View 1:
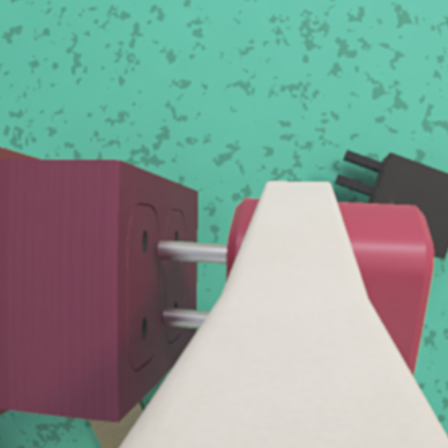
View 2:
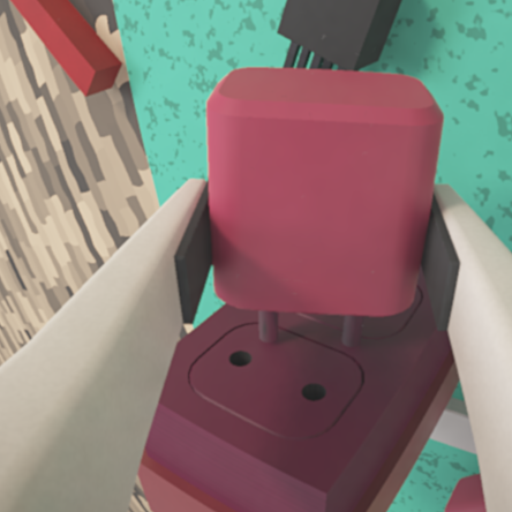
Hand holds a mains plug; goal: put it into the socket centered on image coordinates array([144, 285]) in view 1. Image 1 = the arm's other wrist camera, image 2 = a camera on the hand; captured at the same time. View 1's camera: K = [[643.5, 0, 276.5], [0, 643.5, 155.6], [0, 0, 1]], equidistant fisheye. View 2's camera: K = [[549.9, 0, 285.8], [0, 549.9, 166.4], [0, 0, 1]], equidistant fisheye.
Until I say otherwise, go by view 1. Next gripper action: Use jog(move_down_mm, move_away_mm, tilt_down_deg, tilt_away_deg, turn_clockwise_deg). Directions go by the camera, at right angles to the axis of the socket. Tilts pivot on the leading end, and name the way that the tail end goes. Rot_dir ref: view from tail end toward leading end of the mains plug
jog(0.5, -13.2, -2, 0, 29)

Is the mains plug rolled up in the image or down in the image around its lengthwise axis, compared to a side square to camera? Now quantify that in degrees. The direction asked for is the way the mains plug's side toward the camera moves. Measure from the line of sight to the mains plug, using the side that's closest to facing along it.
35° down

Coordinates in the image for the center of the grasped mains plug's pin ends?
[160, 284]

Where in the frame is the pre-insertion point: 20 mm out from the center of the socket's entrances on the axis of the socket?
[236, 289]

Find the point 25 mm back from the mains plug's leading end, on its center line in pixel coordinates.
[266, 291]

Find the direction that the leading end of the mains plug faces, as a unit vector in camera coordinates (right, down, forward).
[-1.00, -0.05, 0.05]

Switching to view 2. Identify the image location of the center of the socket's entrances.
[275, 375]

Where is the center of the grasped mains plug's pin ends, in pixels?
[309, 340]

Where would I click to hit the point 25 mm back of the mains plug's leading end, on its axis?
[316, 251]

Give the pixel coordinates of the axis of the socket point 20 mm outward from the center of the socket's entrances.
[273, 303]

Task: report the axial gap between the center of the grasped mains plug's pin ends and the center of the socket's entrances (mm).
0.6

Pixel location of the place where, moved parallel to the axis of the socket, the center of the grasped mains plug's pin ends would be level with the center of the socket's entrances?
[309, 342]

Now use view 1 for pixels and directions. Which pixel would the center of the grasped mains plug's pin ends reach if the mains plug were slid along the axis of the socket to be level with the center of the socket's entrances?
[158, 284]

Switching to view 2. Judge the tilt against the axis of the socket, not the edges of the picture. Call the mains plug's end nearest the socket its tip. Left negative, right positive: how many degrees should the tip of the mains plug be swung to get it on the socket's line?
2°

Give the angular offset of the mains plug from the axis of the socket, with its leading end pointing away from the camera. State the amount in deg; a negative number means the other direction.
+1
